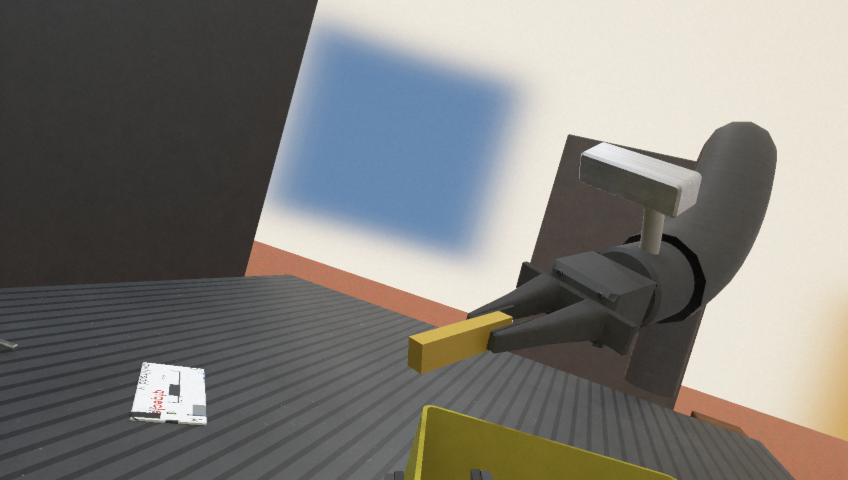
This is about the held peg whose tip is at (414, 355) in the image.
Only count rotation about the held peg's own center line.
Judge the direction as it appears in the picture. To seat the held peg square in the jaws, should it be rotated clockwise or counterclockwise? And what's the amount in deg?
clockwise, 11°

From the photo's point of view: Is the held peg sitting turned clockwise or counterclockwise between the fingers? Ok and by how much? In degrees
counterclockwise, 11°
